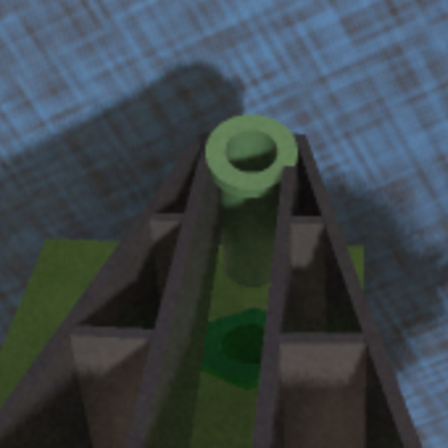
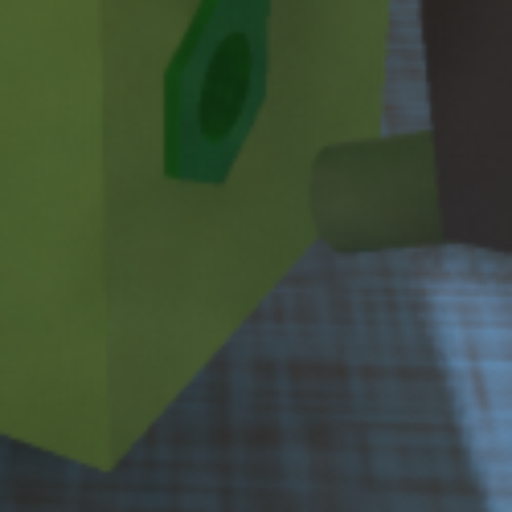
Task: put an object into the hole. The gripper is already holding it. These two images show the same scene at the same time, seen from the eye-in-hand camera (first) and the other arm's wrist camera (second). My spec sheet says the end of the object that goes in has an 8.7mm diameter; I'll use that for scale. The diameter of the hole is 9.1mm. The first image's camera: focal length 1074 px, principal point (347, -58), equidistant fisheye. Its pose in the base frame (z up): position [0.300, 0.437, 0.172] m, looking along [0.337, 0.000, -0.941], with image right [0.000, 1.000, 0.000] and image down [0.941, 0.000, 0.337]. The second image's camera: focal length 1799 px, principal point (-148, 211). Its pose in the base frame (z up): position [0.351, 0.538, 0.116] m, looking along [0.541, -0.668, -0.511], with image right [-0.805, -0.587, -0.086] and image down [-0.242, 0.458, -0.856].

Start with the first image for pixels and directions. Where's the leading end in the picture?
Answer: (252, 262)
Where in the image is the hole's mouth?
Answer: (251, 343)
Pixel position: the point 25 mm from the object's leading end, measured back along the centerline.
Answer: (251, 168)
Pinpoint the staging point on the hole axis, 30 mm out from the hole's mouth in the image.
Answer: (241, 174)
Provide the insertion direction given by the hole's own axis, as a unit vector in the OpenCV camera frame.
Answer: [0.00, 0.94, 0.34]
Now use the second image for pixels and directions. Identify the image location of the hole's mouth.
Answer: (225, 88)
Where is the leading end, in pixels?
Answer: (341, 198)
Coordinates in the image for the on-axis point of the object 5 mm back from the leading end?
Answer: (398, 191)
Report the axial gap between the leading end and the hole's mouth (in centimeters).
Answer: 0.99 cm
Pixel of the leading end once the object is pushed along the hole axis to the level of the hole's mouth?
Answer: (223, 169)
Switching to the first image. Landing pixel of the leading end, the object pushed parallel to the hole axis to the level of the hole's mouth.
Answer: (255, 313)
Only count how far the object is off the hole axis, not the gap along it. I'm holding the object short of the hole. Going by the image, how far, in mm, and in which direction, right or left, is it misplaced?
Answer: 0.9 mm, right
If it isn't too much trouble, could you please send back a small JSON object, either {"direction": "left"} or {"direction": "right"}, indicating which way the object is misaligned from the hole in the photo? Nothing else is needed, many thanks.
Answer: {"direction": "right"}
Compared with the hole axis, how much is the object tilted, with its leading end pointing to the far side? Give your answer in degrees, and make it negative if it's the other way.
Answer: 24
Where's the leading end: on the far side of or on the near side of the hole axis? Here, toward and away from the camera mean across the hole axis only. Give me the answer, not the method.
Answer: Far side
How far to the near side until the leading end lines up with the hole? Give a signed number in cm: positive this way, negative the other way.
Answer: 0.72
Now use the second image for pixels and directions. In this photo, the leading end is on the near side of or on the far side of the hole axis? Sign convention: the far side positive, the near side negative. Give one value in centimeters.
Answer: 0.37
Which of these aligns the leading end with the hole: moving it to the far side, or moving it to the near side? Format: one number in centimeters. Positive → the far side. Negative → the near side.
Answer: -0.37
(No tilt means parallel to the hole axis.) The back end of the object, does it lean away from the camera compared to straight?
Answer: No
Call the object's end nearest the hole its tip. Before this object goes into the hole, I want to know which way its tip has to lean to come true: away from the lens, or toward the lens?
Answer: Toward the lens
